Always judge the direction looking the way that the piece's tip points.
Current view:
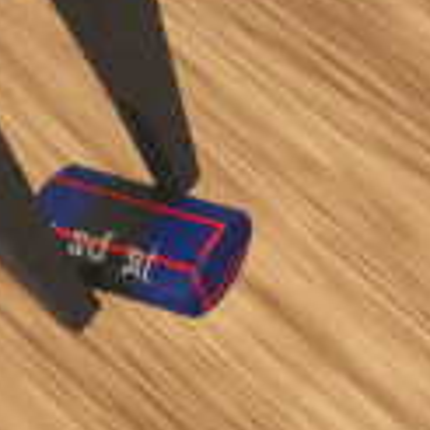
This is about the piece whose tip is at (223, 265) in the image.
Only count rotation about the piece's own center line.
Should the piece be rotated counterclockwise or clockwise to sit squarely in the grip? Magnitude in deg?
clockwise, 9.0°
